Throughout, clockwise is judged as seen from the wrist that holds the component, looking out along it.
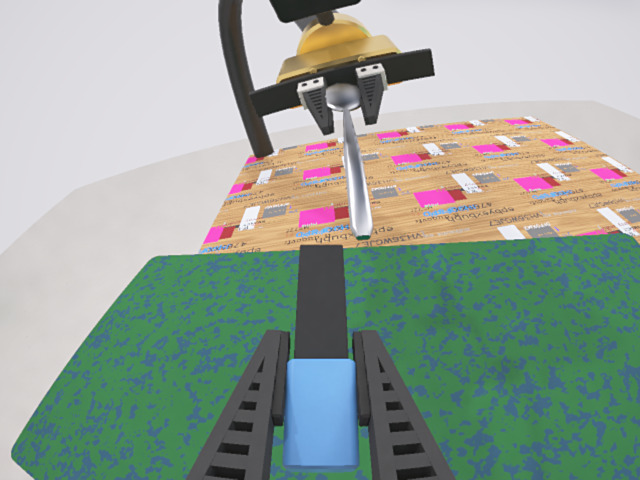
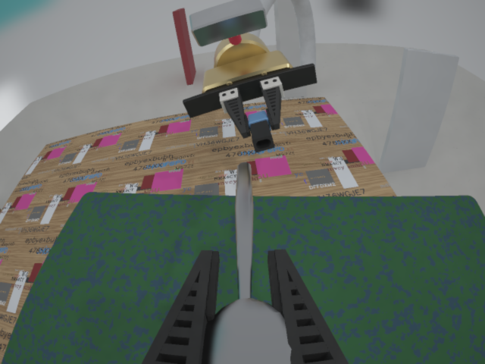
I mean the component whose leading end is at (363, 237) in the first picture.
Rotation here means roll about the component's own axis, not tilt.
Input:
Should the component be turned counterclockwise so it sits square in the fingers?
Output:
no
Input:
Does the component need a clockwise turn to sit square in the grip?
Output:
yes
